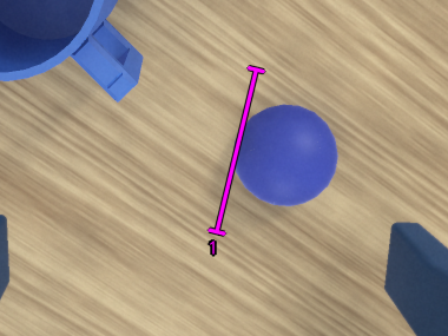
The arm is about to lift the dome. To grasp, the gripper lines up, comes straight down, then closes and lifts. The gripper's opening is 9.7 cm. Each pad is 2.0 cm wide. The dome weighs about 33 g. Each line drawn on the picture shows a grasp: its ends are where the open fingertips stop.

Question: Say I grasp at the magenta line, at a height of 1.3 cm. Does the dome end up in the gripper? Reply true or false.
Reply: false
